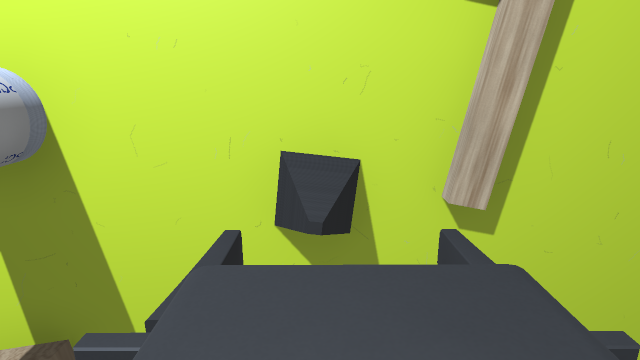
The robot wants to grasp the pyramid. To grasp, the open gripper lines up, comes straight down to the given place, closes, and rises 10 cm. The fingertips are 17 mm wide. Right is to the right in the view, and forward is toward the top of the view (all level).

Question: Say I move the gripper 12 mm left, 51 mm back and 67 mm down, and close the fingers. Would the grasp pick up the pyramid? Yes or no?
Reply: No
